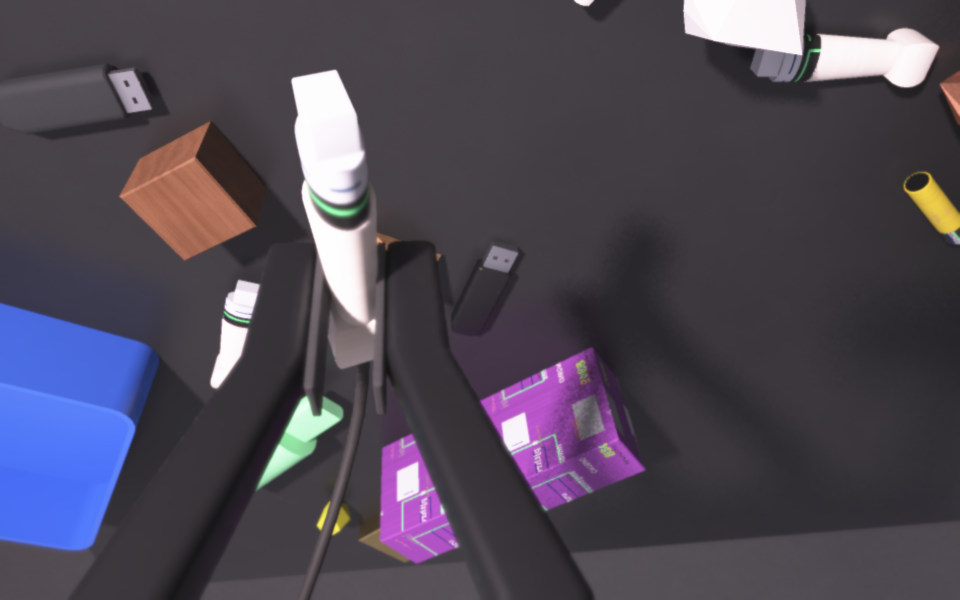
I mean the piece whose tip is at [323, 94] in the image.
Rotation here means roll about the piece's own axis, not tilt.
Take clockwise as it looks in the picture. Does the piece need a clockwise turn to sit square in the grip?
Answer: yes

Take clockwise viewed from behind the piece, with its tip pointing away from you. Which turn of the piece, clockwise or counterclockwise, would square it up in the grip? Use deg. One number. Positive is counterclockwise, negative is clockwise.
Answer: 18
